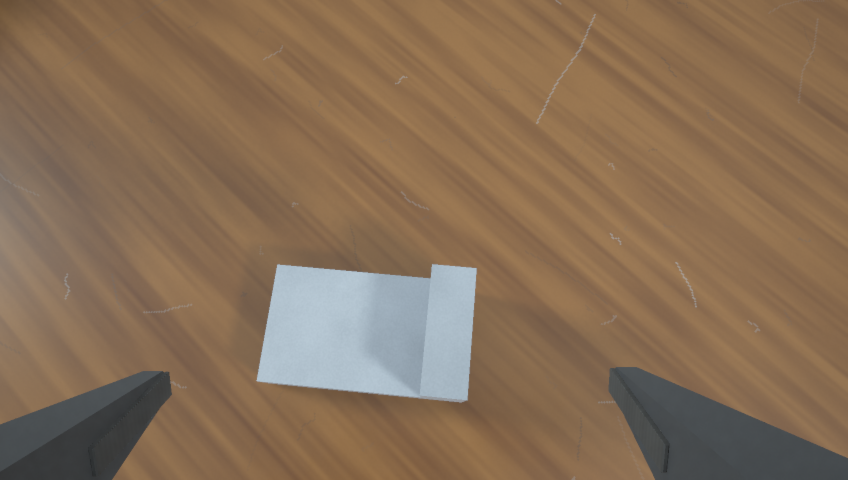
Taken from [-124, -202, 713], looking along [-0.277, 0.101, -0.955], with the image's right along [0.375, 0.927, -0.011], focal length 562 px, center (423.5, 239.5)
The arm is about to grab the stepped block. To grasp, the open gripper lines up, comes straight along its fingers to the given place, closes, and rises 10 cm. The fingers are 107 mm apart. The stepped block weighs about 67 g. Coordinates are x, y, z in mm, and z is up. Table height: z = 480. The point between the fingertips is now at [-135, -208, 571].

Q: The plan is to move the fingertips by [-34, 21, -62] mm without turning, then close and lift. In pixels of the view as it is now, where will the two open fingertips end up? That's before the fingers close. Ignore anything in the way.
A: [277, 283] and [566, 280]

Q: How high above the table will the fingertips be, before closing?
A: 29 mm

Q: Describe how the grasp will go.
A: It's held firmly, and lifts cleanly.
